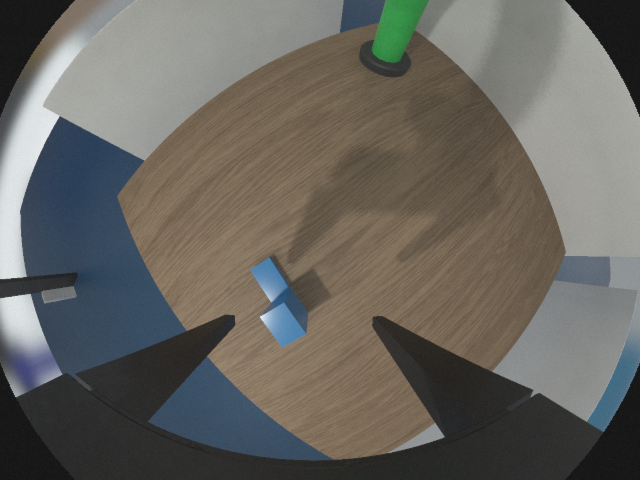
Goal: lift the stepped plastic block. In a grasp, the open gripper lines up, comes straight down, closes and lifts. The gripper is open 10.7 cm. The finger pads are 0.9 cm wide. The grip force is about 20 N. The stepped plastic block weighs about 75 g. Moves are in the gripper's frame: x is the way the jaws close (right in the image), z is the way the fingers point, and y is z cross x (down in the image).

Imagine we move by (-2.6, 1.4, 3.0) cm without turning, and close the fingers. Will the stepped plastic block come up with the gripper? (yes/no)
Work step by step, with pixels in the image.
Open fingertips: (222, 321) and (335, 325)
Their height above the table: 7.3 cm
Way in: clear.
Between the pads: nothing. They close 0.8 cm short of it.
Answer: no

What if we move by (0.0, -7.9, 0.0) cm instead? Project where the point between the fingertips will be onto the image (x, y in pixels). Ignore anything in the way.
(301, 218)

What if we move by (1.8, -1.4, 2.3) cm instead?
(324, 298)
